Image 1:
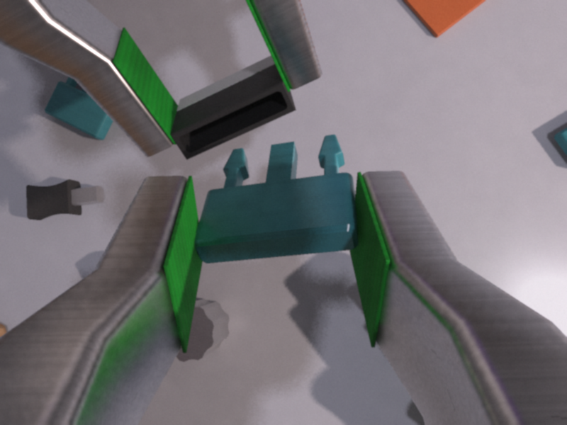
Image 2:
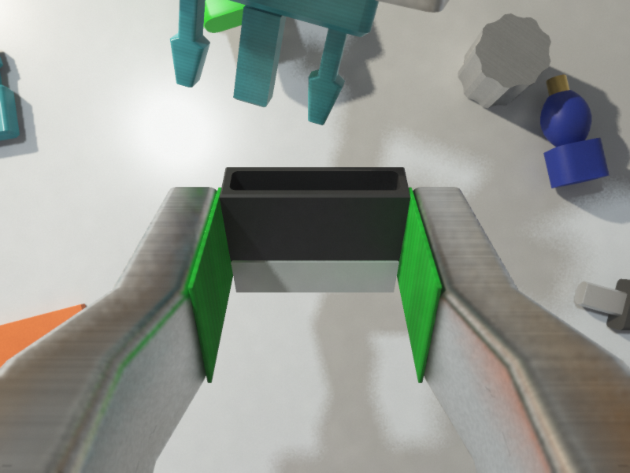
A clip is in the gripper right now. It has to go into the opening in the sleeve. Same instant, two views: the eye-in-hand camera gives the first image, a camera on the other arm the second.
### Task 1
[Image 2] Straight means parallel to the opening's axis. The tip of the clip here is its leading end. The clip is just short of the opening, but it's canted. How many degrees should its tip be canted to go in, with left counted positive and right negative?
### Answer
-12°
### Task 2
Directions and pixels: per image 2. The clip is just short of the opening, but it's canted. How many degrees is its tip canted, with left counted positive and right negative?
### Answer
+12°
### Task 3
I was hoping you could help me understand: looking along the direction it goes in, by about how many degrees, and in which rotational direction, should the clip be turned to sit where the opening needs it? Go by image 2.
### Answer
11° counterclockwise
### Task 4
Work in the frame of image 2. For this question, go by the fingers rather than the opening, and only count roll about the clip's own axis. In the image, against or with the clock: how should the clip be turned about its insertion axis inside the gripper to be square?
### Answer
with the clock
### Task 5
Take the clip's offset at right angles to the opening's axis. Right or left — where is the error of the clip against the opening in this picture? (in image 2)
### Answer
Left
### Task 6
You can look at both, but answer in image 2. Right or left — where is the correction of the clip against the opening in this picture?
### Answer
Right
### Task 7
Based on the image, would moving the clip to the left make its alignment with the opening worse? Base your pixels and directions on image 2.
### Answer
Yes
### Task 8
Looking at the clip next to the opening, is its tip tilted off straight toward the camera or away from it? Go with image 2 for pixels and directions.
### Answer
Its tip is tilted off toward the camera.
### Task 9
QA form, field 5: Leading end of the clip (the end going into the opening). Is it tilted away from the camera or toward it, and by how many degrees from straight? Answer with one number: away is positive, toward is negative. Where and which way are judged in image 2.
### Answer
-4°
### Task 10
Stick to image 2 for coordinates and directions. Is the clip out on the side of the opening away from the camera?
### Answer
Yes
